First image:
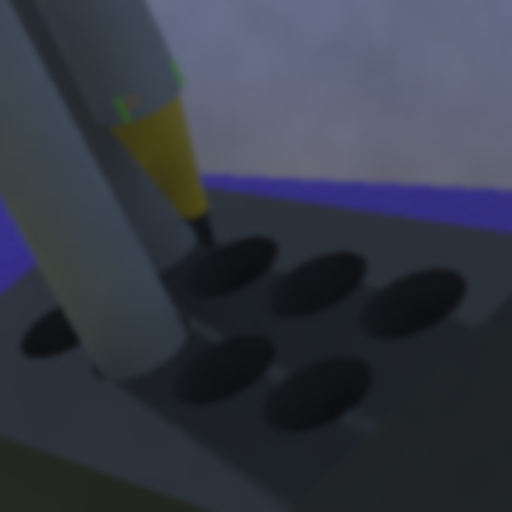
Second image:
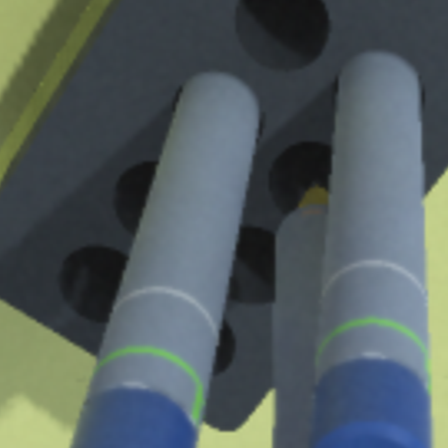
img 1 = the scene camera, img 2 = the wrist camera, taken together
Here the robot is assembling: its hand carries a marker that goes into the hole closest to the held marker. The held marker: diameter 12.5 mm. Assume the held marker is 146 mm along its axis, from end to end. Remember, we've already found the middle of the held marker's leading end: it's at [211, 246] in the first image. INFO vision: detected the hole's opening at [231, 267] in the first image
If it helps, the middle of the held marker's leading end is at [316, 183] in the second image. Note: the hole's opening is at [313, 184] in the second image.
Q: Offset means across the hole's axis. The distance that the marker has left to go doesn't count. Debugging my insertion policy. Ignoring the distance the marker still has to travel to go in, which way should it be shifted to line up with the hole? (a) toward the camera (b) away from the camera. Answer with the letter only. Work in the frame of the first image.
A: a

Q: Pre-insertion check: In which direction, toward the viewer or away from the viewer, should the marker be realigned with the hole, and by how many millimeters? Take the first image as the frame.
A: Toward the viewer, 1.3 mm

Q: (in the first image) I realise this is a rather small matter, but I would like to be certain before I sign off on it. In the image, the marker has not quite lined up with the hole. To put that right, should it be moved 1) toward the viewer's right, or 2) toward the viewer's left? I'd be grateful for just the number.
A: 1

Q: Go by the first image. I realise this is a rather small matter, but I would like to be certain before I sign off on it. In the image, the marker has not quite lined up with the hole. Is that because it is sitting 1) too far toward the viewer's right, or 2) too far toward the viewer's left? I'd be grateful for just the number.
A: 2

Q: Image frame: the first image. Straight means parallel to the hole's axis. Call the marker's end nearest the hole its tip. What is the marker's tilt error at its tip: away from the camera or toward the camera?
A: The tip is off by 3° toward the camera.

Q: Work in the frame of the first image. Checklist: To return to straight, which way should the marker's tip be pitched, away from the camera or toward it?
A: The tip should be pitched 3° away from the camera.

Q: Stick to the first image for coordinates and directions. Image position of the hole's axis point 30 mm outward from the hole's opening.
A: [134, 79]

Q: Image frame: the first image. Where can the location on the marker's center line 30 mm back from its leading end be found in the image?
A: [116, 52]

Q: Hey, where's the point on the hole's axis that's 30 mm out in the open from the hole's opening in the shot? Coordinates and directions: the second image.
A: [304, 266]

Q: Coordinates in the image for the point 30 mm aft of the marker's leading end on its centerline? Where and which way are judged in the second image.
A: [319, 267]

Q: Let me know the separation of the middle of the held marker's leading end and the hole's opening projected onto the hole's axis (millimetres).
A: 3.4 mm

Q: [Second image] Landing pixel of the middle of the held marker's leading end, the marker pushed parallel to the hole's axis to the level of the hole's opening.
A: [317, 175]

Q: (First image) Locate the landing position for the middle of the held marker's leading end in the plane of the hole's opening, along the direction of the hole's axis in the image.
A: [222, 266]
